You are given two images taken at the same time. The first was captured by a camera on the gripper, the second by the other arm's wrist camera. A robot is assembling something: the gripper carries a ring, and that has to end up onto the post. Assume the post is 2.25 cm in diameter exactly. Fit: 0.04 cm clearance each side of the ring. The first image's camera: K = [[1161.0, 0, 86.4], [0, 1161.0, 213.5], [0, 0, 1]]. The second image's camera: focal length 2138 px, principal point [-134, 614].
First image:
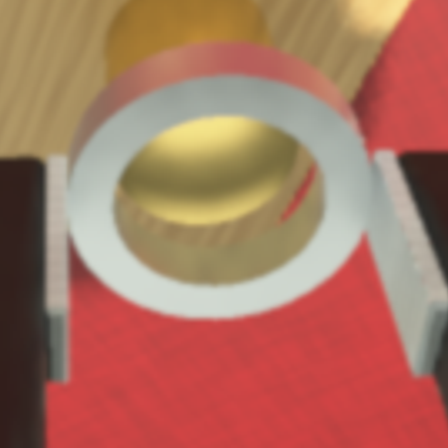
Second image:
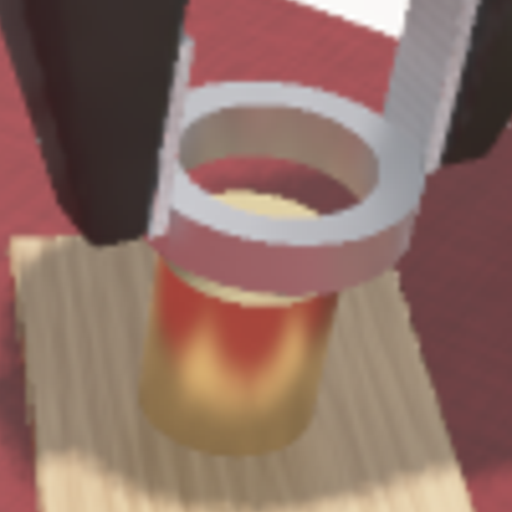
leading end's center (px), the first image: [213, 168]
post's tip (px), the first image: [204, 149]
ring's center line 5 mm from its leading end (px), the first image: [217, 194]
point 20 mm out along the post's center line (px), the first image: [223, 257]
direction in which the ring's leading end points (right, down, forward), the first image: [0.00, -0.62, 0.79]
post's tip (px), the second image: [252, 247]
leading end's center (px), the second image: [267, 211]
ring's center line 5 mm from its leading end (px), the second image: [274, 175]
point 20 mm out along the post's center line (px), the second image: [278, 102]
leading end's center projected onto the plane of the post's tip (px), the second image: [259, 257]
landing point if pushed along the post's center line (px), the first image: [207, 135]

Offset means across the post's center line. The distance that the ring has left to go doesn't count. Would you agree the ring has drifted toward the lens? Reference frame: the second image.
Yes
